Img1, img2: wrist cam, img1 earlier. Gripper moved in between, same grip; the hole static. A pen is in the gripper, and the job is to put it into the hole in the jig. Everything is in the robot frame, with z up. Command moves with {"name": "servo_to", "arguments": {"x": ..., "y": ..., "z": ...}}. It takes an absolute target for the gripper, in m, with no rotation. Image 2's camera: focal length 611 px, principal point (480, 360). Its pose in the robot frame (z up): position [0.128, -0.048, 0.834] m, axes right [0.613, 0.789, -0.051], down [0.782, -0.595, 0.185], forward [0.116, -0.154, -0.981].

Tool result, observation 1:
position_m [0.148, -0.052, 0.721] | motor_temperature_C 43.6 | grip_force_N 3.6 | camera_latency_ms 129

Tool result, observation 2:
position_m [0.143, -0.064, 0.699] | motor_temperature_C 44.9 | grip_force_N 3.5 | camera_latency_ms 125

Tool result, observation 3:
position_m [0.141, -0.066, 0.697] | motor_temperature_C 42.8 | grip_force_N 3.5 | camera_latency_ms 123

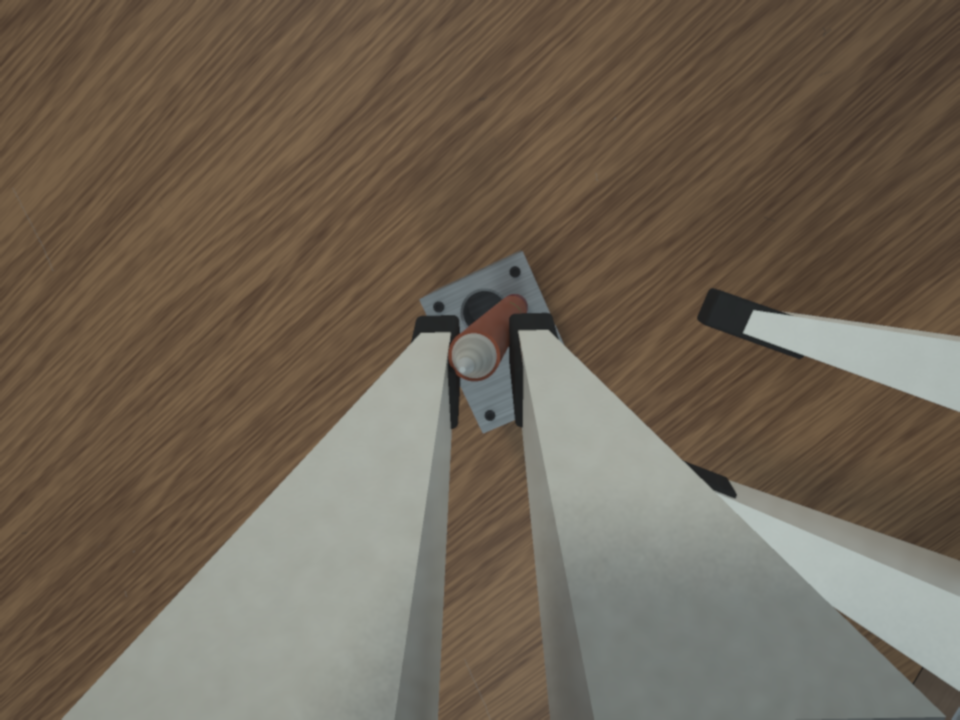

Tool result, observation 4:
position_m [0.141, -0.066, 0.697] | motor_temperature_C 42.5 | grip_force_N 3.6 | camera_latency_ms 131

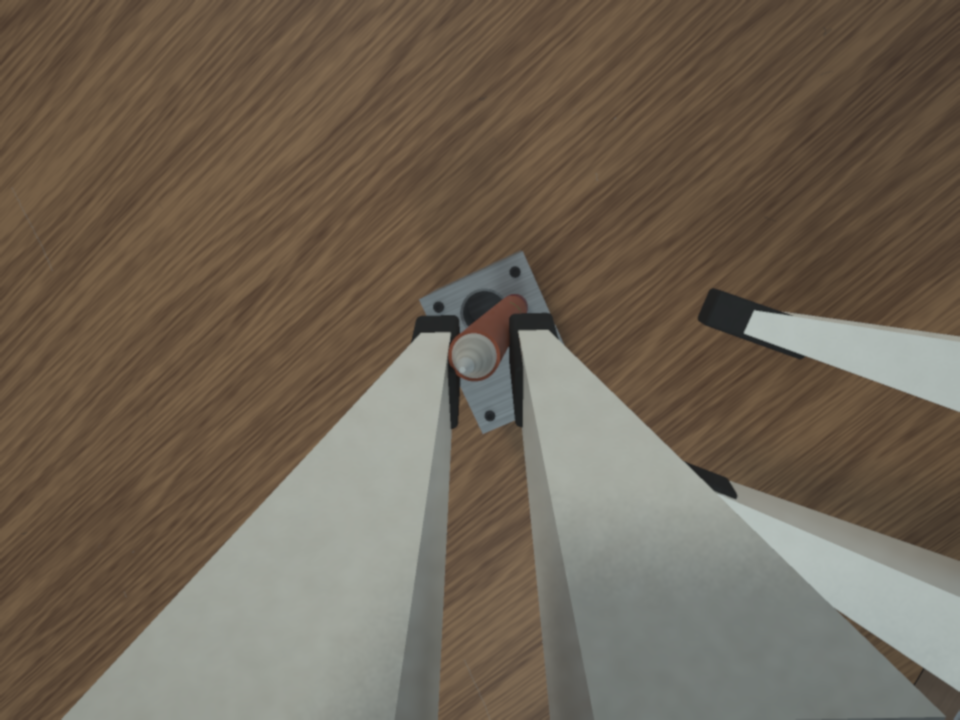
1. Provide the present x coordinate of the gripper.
0.141
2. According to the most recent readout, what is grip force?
3.6 N
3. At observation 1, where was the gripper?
[0.148, -0.052, 0.721]
